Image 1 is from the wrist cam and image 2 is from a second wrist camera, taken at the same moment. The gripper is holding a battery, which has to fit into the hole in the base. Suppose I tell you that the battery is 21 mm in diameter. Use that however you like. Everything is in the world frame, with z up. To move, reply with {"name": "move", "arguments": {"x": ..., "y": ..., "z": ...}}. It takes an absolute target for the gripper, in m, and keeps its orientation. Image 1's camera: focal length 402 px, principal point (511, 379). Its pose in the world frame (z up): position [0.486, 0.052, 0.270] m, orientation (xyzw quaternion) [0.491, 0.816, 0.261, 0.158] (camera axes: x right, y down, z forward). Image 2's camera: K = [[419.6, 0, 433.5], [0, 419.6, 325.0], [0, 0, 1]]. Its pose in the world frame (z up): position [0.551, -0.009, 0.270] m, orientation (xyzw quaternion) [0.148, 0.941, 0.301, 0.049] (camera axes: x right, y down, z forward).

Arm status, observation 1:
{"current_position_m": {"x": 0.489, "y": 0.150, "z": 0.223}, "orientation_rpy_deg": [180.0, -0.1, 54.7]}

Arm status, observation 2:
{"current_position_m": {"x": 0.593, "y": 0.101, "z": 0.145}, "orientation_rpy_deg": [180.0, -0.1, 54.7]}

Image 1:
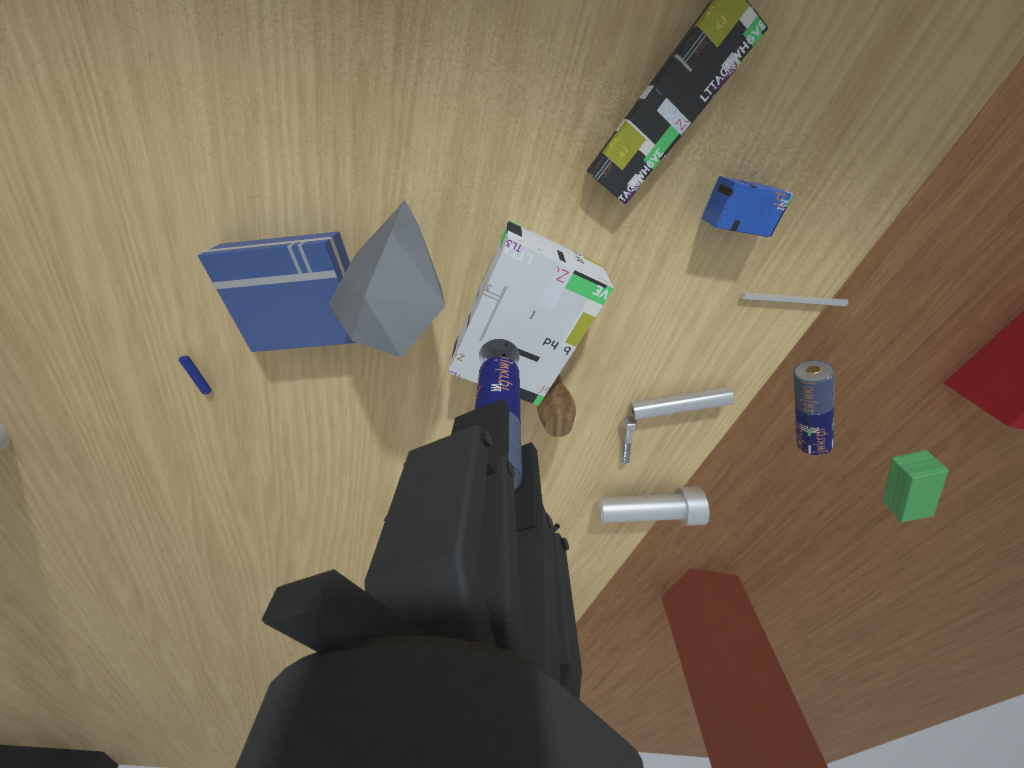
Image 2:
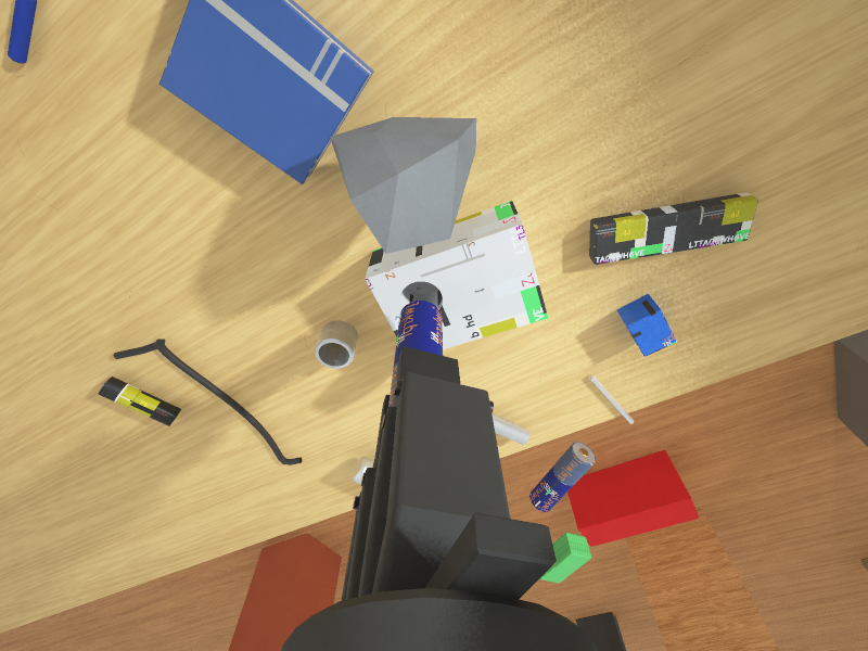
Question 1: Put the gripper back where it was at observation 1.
{"name": "move", "arguments": {"x": 0.489, "y": 0.150, "z": 0.223}}

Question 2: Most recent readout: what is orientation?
[180.0, -0.1, 54.7]
